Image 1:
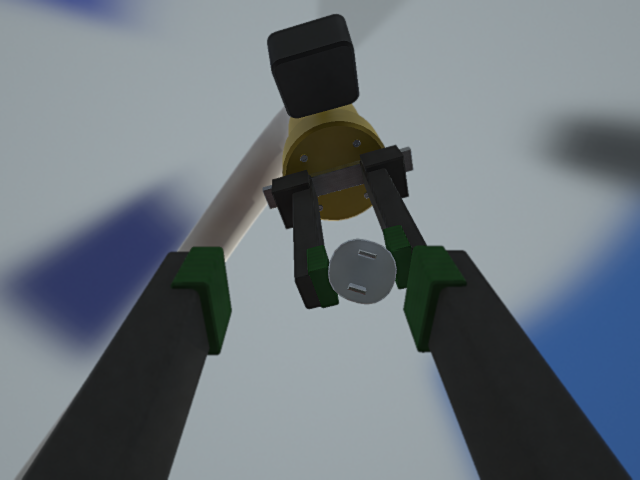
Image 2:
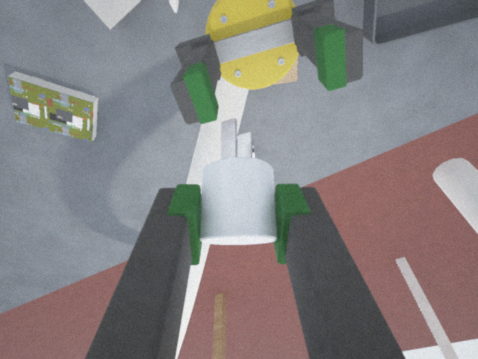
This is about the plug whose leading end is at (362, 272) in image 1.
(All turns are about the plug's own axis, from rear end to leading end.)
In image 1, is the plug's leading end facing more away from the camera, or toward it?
Toward
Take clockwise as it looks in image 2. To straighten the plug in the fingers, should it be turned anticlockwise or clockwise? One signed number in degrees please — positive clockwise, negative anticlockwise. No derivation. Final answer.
31
